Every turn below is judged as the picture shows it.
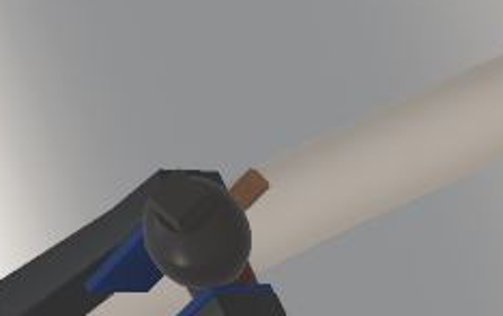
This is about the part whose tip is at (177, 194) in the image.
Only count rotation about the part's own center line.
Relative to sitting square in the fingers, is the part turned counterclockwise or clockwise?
Counterclockwise
